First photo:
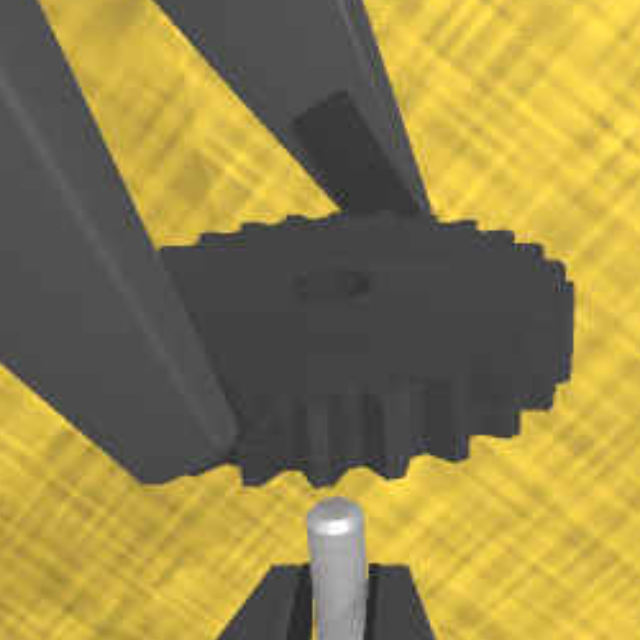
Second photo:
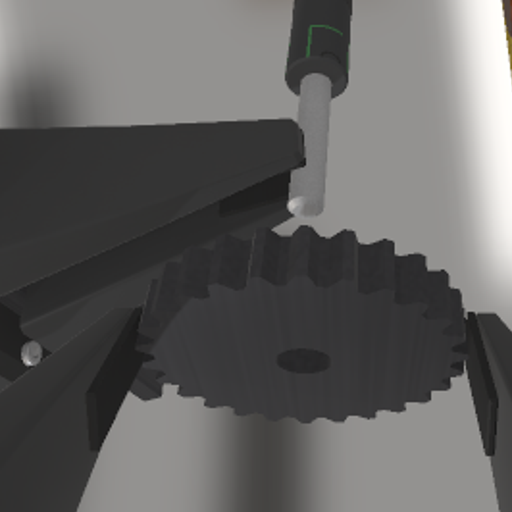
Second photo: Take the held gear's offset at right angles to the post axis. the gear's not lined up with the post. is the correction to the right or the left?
to the left
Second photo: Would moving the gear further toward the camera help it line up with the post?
Yes
